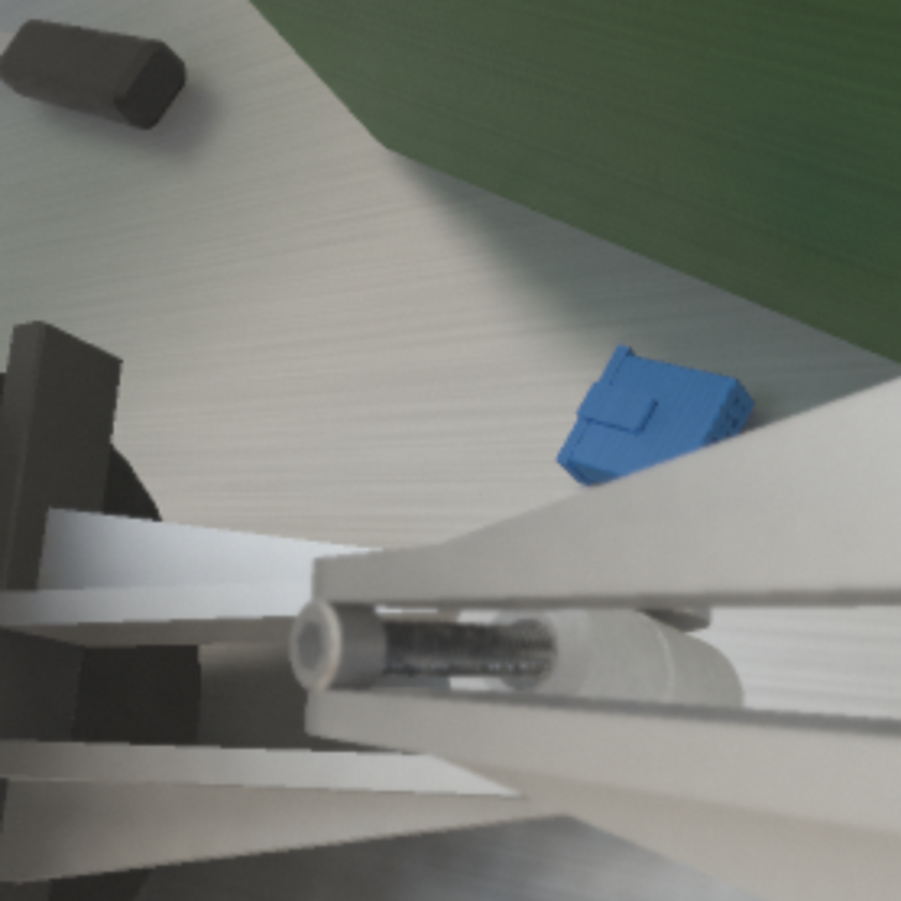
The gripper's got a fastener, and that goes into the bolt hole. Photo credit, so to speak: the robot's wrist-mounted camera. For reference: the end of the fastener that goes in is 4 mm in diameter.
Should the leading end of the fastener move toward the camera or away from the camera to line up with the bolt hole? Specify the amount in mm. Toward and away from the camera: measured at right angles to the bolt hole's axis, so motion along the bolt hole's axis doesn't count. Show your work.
Tip at [538, 652], bolt hole at [517, 651]
Gap along the axis ≈ 0.7 mm
Pushed straight in, it lands at [543, 653]
Its miss has a component of 25.6 px toward the camera
Scale that way ≈ 10.92 px/mm
Offset = 25.6 / 10.92 = 2.3 mm
Answer: away, 2.3 mm
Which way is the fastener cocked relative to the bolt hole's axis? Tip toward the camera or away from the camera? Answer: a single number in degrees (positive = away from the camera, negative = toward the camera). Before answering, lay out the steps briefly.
Tip at [538, 652]
10 mm back along its center line: [430, 648]
If it were straight, that would be at [460, 624]
The difference has a component of 25.1 px away from the camera
At about 11.25 px/mm, that's 25.1 / 11.25 = 2.2 mm
Its rear end leans asin(2.2 / 10) = 13° that way, so its tip points toward the camera
Answer: -13
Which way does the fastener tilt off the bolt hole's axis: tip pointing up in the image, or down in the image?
up
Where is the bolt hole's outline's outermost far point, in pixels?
[489, 642]
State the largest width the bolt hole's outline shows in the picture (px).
73 px
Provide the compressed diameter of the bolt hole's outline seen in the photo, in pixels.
60 px
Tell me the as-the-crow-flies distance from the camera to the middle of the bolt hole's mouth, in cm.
9.8 cm
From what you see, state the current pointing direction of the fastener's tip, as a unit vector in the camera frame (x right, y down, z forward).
[0.81, 0.08, 0.58]
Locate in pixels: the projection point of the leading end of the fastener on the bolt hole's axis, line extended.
[512, 650]
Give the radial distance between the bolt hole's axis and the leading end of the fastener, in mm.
2.4 mm
